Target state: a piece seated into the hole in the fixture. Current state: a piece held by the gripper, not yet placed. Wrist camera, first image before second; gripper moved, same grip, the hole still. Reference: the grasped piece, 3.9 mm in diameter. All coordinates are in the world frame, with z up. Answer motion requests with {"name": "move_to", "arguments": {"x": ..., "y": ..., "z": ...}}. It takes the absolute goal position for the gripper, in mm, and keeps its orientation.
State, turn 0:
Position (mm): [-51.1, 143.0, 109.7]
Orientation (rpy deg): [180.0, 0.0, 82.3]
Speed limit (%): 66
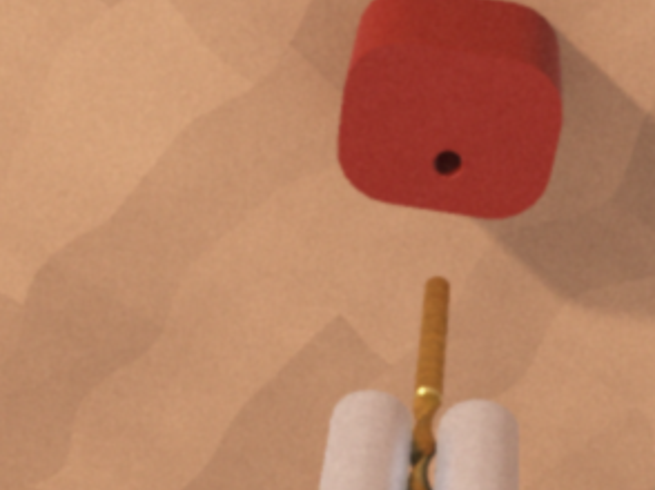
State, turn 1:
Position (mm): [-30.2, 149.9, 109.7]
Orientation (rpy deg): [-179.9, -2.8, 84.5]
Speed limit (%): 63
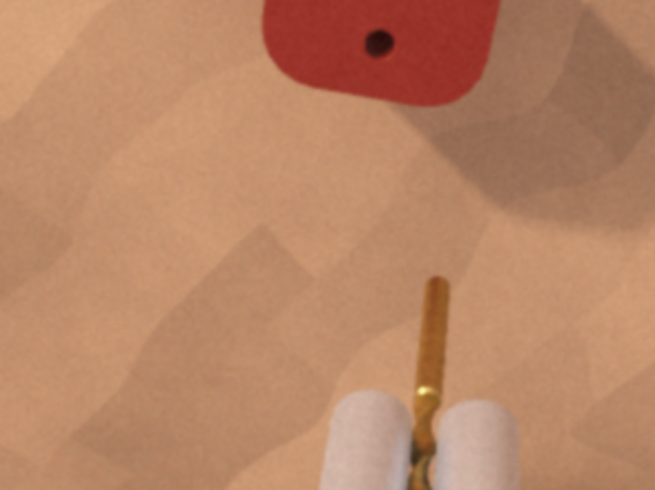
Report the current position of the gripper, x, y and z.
[-30.2, 149.9, 109.7]
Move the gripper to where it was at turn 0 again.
{"name": "move_to", "arguments": {"x": -51.1, "y": 143.0, "z": 109.7}}
